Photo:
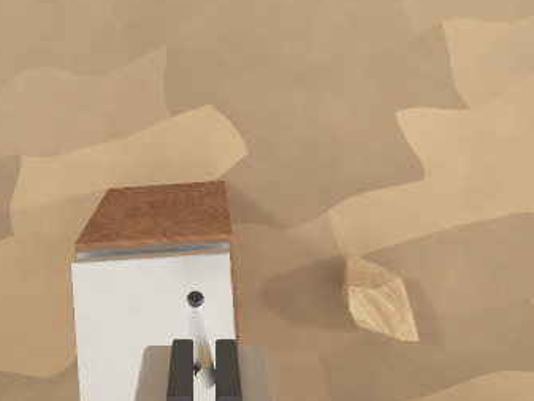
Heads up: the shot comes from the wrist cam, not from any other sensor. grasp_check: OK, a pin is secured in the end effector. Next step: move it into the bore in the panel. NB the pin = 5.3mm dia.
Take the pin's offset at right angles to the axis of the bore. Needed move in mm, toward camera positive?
-1.6 mm
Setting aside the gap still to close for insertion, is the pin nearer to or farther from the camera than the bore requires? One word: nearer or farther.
nearer
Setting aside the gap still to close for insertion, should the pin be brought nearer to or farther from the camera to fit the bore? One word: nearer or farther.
farther
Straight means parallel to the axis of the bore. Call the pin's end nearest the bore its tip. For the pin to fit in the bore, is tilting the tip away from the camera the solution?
No
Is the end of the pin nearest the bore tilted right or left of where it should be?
left
